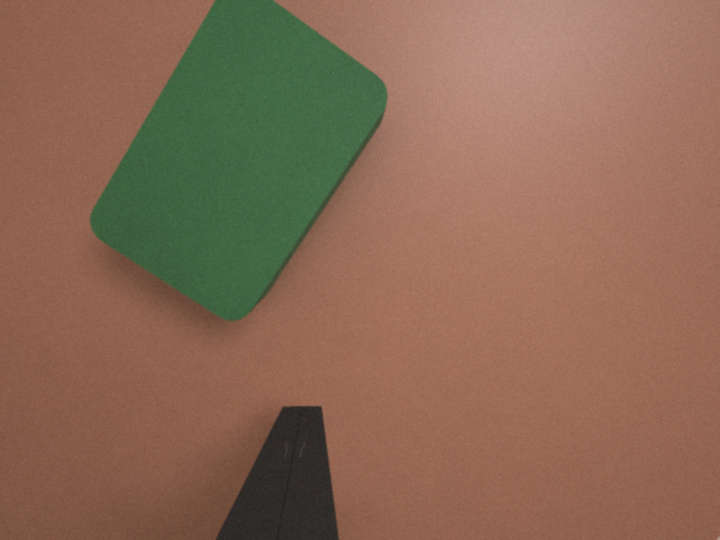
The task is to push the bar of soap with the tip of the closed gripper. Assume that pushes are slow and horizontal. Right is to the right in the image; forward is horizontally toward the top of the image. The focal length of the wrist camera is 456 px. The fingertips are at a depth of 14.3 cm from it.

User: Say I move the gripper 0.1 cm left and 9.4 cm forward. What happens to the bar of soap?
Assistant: It slides, and turns counterclockwise by about 20° (seen from above).

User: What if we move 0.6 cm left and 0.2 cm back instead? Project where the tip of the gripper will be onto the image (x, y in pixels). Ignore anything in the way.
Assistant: (282, 417)

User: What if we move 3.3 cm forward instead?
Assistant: (300, 310)

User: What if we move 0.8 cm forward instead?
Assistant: (302, 387)
